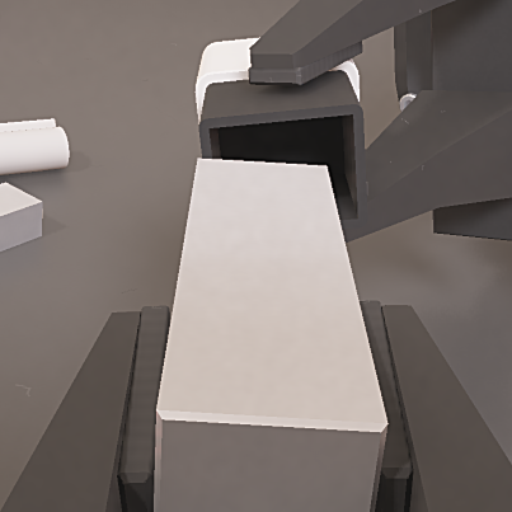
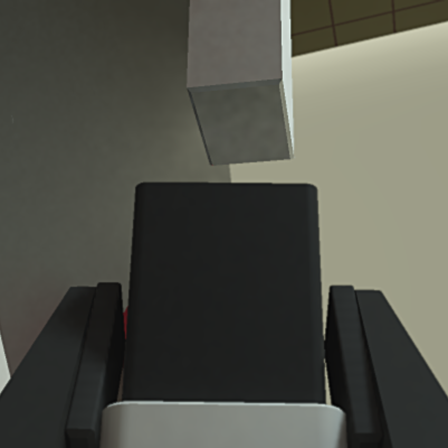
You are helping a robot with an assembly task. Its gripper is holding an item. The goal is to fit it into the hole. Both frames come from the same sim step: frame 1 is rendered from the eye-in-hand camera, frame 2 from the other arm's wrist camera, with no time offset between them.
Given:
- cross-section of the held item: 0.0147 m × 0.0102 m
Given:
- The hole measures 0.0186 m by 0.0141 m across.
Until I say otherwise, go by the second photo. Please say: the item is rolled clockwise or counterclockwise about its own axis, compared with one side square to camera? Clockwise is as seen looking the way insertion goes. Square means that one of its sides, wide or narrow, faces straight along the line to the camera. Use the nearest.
Clockwise
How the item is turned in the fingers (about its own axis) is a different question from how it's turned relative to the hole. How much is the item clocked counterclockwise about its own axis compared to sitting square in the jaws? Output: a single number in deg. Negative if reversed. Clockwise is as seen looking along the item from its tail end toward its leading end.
-5
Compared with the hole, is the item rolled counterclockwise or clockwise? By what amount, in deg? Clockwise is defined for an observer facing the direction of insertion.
Clockwise, 9 deg
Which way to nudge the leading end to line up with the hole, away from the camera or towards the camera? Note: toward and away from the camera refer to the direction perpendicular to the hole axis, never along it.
Towards
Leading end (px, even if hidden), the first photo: [259, 203]
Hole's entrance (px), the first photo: [284, 174]
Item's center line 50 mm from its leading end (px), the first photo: [264, 433]
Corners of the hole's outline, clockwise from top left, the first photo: [208, 128], [353, 114], [358, 218], [220, 231]
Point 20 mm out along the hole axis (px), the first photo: [290, 227]
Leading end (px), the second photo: [243, 127]
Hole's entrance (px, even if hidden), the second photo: [225, 239]
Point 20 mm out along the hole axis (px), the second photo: [227, 82]
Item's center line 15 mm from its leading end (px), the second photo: [243, 25]
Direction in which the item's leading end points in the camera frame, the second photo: [-0.02, 0.90, -0.43]
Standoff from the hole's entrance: 16.3 mm
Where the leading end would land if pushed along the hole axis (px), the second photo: [243, 255]
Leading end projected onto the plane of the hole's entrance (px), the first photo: [257, 163]
